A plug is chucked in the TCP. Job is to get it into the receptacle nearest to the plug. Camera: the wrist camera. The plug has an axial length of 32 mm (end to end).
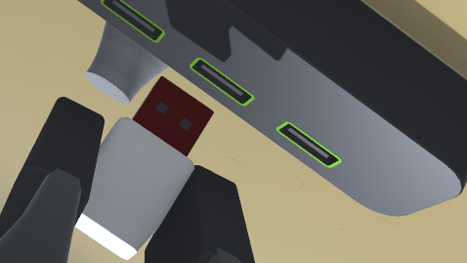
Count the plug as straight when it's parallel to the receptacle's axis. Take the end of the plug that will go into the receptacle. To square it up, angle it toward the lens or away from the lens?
Toward the lens
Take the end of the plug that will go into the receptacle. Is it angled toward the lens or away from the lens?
Away from the lens
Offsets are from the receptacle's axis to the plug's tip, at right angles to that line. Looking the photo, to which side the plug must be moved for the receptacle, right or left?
Right
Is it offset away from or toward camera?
Toward
